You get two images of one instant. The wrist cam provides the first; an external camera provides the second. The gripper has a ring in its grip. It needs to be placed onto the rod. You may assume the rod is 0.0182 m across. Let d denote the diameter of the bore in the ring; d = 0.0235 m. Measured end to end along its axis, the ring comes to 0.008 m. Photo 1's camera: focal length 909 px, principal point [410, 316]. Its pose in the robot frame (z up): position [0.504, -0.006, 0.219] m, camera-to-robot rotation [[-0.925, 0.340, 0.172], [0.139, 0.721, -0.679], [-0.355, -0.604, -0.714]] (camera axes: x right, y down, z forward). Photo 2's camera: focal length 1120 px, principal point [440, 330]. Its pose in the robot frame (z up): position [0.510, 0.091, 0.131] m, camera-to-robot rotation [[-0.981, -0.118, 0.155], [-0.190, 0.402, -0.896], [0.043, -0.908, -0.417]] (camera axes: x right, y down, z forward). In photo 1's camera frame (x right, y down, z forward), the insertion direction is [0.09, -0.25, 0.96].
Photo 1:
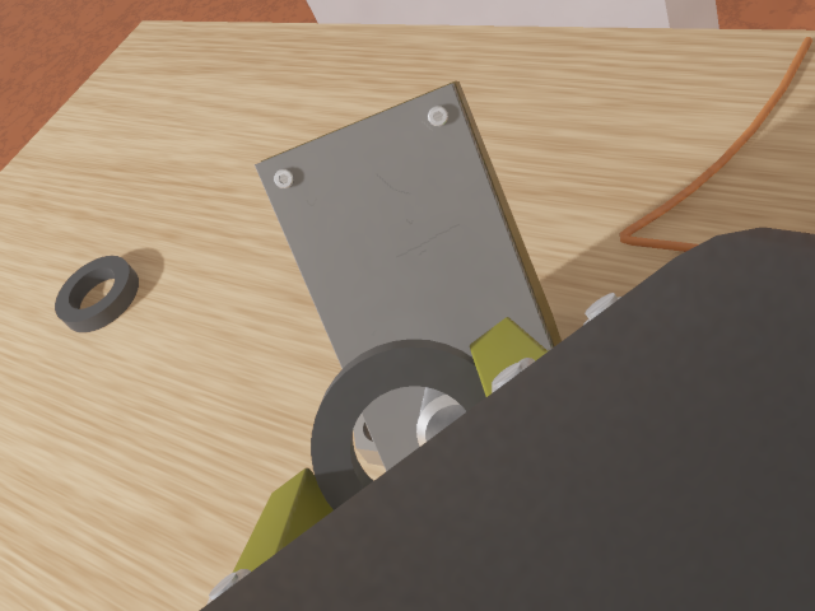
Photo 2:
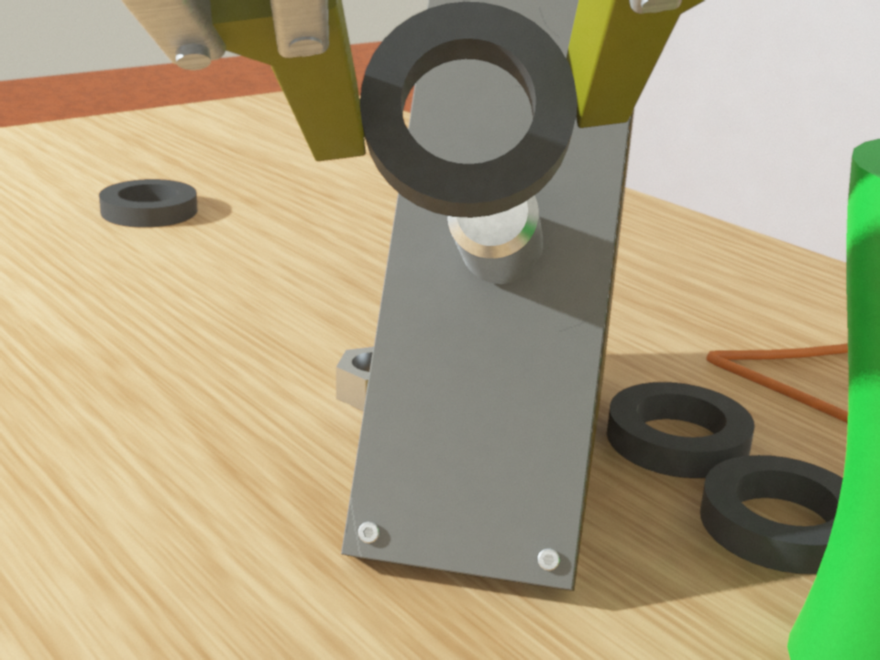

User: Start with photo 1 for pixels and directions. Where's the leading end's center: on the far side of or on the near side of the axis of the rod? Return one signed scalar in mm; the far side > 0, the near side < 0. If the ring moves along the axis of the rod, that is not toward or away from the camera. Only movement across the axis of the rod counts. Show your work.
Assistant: Photo 1: leading end at [414, 436], rod at [458, 435]
Photo 2: leading end at [467, 119], rod at [492, 211]
Let g be the gap along the axis, d the offset away from photo 1's camera, and s the offset to the right in photo 1
s ≈ -8.7 mm
In photo 1 it looks 1.0 mm out along the axis: 0.37 g + 0.93 d + 0.05 s = 1.0
In photo 2 it looks 17.1 mm out along the axis: 0.3 g - 0.57 d - 0.77 s = 17.1
Solving: g = 21.4 mm, d = -7.0 mm
Answer: -7.0
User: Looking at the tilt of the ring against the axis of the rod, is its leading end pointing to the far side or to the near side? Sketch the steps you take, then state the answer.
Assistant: Leading end at [414, 436]
10 mm back along its center line: [414, 452]
If it were straight, that would be at [409, 457]
The difference has a component of 5.3 px to the near side
At about 5.16 px/mm, that's 5.3 / 5.16 = 1.0 mm
Its rear end leans asin(1.0 / 10) = 6° that way, so its leading end points to the far side
Answer: far side
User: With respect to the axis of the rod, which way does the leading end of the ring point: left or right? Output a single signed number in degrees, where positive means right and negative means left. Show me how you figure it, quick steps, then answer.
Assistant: Leading end at [414, 436]
10 mm back along its center line: [414, 452]
If it were straight, that would be at [409, 457]
The difference has a component of 4.2 px right
At about 5.57 px/mm, that's 4.2 / 5.57 = 0.8 mm
Its rear end leans asin(0.8 / 10) = 5° that way, so its leading end points left
Answer: -5
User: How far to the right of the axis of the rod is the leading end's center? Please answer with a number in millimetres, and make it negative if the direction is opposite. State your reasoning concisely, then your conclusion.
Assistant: Leading end at [414, 436], rod at [458, 435]
Gap along the axis ≈ 21.4 mm
Pushed straight on, it lands at [422, 398]
Its miss has a component of 40.7 px left
Scale that way ≈ 4.68 px/mm
Offset = 40.7 / 4.68 = 8.7 mm
Answer: -8.7
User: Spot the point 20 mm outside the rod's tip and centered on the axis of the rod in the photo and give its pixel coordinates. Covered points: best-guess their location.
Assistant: [454, 474]
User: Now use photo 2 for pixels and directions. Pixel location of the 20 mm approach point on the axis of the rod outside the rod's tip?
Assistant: [482, 178]
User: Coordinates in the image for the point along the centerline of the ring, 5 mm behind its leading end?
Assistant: [468, 107]
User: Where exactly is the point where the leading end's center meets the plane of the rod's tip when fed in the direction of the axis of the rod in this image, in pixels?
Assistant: [479, 158]
